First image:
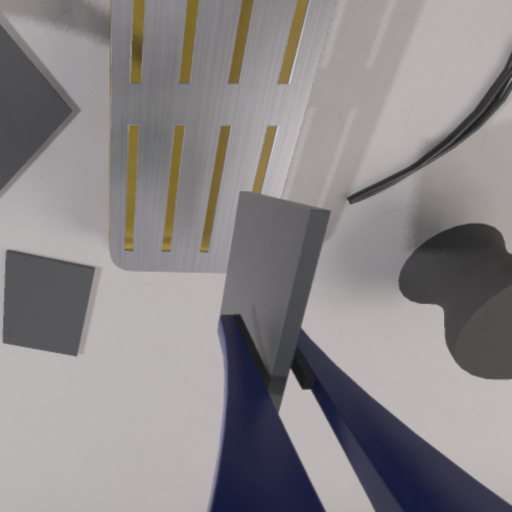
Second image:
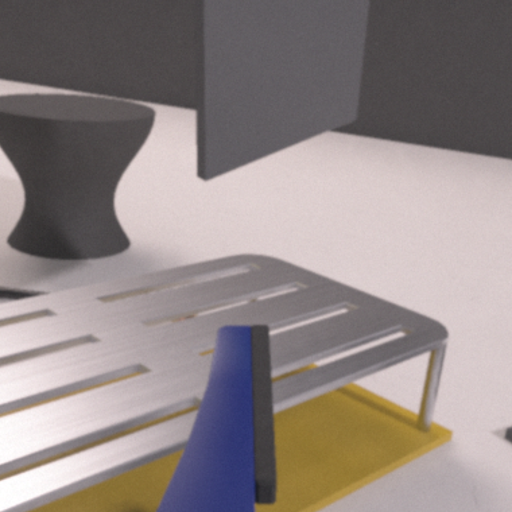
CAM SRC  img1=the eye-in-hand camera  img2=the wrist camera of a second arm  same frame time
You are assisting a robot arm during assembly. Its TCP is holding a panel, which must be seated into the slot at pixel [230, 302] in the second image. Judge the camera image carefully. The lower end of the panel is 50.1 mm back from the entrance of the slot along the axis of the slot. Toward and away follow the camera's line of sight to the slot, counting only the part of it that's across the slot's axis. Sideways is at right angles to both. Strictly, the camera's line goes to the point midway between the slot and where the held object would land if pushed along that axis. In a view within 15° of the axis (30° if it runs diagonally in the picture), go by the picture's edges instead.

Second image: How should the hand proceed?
Tilt the panel's rear end 3° right and 16° away from the camera, pivoting on its leading end. Move the panel 12.2 mm left and 15.0 mm towards the camera. Then slide it straight in.
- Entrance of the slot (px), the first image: (214, 195)
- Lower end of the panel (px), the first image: (231, 266)
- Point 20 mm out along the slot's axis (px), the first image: (221, 206)
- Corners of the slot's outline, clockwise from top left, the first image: (221, 126), (231, 126), (208, 252), (200, 251)
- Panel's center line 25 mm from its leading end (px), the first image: (240, 281)
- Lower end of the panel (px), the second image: (281, 146)
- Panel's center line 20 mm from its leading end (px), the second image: (284, 87)
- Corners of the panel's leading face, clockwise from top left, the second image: (196, 177), (347, 116), (356, 119), (205, 182)
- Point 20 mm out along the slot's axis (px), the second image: (234, 245)
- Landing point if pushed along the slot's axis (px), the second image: (267, 290)
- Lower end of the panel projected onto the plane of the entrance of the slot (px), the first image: (211, 227)
